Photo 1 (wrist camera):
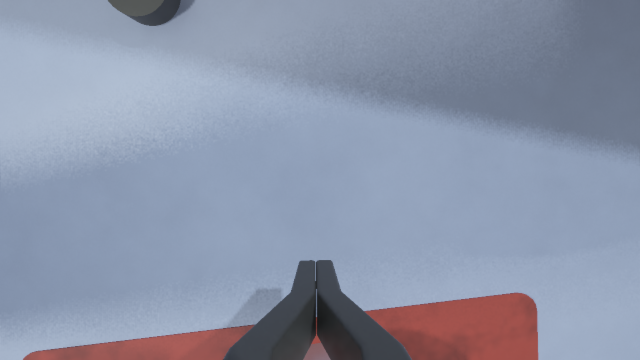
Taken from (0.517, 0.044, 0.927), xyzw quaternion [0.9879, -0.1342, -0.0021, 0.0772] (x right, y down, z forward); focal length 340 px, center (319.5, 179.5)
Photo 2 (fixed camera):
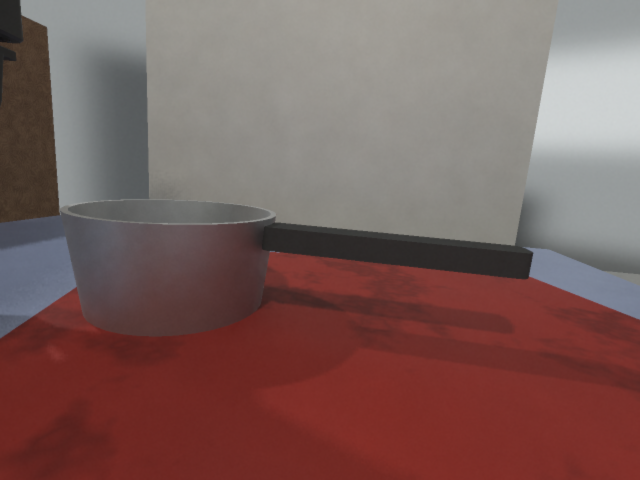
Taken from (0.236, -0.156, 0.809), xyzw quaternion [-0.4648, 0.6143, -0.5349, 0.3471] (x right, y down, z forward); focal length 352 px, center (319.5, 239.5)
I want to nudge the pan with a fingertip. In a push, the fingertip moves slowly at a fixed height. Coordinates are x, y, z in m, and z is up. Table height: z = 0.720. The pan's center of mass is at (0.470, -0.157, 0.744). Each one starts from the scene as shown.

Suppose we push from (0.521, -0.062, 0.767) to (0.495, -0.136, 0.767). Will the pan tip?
No.

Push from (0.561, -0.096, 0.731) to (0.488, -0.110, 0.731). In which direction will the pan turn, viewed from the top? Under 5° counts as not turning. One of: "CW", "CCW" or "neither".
CCW

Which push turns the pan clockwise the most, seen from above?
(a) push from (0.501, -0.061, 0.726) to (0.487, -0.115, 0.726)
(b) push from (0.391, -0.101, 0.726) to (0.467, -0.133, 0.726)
(b)
